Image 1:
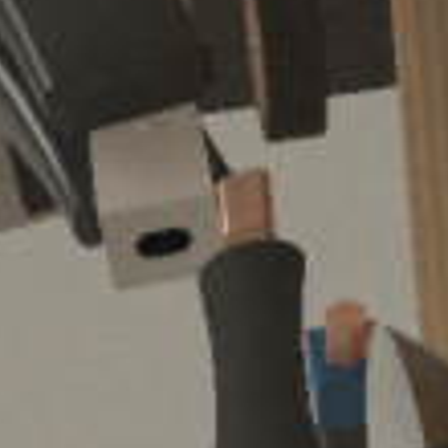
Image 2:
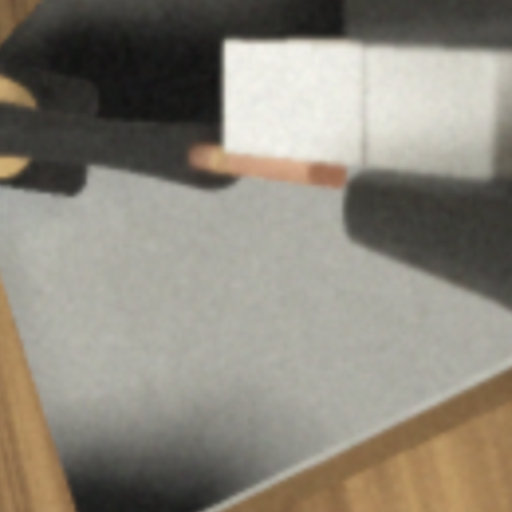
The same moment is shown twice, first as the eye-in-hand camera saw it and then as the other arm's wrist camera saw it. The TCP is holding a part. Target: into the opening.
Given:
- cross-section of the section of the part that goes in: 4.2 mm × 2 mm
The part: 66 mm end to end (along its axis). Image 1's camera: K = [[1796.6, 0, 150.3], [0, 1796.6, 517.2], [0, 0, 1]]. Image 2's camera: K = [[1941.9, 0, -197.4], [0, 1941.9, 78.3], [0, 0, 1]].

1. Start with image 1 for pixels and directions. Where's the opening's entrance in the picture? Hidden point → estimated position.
(163, 243)
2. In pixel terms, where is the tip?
(244, 181)
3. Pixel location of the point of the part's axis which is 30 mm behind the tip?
(263, 417)
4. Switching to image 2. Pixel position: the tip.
(327, 174)
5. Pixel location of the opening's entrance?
(281, 94)
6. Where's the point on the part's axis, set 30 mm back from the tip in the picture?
(69, 138)
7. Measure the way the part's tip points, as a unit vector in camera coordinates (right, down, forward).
[0.50, 0.06, -0.86]
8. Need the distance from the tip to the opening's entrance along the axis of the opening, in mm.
3.5 mm
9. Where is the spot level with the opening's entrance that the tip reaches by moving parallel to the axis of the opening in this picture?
(361, 178)
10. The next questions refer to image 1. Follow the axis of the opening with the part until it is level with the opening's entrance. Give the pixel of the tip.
(238, 160)
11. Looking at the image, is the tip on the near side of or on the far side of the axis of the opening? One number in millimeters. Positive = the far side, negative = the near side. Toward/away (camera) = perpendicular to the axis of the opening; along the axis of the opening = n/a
-6.0
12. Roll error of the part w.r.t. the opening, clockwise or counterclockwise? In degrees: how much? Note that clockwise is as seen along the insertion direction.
counterclockwise, 10°
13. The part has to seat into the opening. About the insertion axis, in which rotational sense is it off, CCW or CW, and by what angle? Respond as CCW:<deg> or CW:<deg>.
CCW:10
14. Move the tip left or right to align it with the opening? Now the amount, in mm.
left, 7.3 mm
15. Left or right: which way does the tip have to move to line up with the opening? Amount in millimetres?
left, 7.3 mm
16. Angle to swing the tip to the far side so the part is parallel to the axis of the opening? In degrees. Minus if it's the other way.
1
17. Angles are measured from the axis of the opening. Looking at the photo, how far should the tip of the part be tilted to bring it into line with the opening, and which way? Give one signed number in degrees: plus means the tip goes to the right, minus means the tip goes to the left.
-5°
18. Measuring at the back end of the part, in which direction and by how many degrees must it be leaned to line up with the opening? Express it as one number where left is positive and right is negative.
-5°
